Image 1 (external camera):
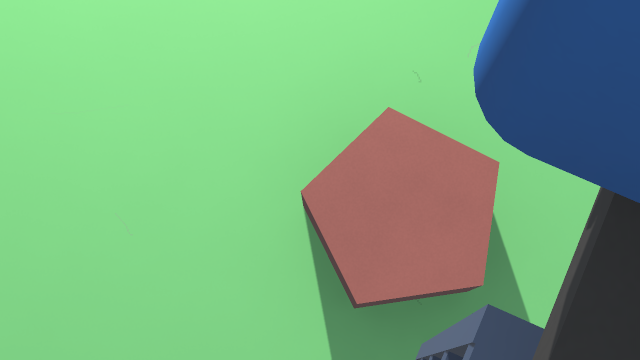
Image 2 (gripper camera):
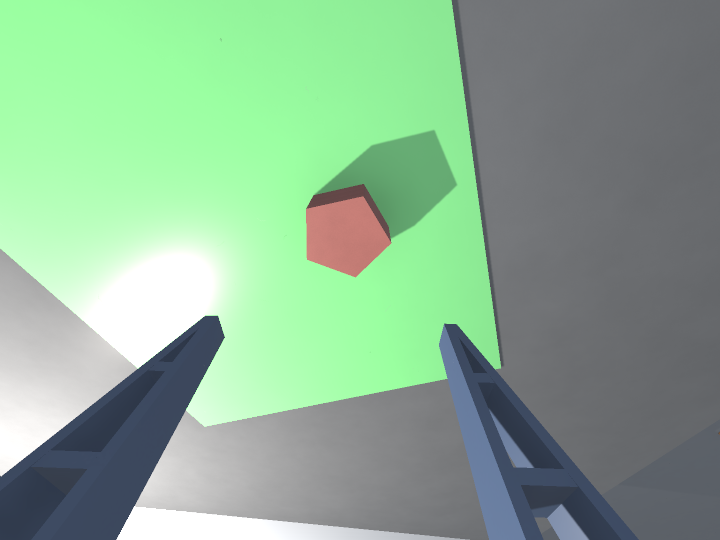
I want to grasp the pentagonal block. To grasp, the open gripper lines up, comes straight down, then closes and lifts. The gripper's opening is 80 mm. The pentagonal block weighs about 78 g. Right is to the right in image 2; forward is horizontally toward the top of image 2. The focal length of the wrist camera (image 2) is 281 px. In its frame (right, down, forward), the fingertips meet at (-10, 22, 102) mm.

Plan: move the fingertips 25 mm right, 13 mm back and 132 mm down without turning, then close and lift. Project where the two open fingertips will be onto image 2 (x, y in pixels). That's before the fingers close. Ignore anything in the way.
(331, 221) and (433, 225)

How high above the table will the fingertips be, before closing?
9 mm

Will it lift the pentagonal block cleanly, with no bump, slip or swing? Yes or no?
No

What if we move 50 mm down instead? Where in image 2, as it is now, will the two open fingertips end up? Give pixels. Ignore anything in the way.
(264, 259) and (419, 264)

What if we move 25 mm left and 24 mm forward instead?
(124, 269) and (373, 278)
